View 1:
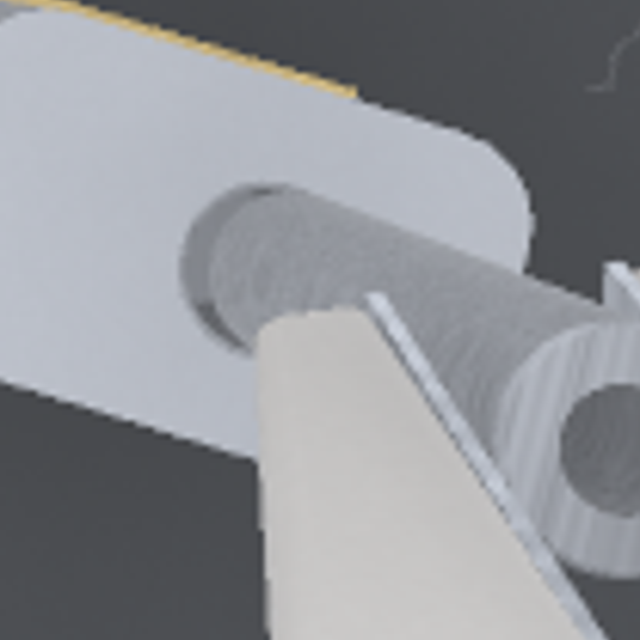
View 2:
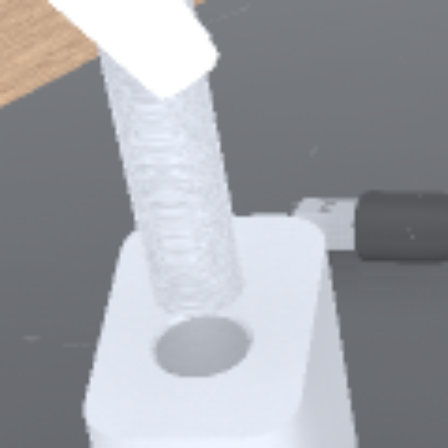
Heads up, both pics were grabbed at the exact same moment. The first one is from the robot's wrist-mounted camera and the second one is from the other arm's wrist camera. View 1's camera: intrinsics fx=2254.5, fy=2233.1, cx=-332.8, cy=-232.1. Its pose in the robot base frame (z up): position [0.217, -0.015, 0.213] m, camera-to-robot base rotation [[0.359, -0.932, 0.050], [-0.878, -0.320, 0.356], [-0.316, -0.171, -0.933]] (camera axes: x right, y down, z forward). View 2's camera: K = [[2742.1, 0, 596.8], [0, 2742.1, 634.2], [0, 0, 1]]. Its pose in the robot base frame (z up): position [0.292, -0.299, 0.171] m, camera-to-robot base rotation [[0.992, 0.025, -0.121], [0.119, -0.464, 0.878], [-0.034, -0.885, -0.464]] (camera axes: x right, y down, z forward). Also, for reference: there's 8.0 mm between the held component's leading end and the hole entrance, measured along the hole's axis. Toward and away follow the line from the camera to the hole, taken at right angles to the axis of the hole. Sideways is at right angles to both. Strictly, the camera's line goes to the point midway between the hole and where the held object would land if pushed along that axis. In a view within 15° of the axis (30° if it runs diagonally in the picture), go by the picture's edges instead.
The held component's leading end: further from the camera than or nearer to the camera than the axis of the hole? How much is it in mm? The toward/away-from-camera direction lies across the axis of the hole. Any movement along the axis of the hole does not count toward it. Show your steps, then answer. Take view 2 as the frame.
View 2: leading end at (198, 285), hole at (201, 343)
View 1: leading end at (293, 275), hole at (268, 271)
Let g be the gap along the axis, d the offset away from view 2's camera, and s the offset to the right in view 2
s ≈ 0.9 mm
In view 2 it looks 6.5 mm out along the axis: 0.76 g + 0.64 d = 6.5
In view 1 it looks 1.5 mm out along the axis: 0.29 g - 0.86 d - 0.42 s = 1.5
Solving: g = 8.1 mm, d = 0.5 mm
So: 0.5 mm further

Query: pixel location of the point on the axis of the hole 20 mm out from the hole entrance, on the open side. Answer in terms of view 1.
(362, 322)

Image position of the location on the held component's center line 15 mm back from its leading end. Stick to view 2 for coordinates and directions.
(177, 181)

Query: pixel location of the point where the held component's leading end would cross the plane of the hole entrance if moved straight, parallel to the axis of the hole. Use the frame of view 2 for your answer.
(208, 338)

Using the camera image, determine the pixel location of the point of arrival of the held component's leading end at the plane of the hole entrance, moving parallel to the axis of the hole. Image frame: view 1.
(260, 257)
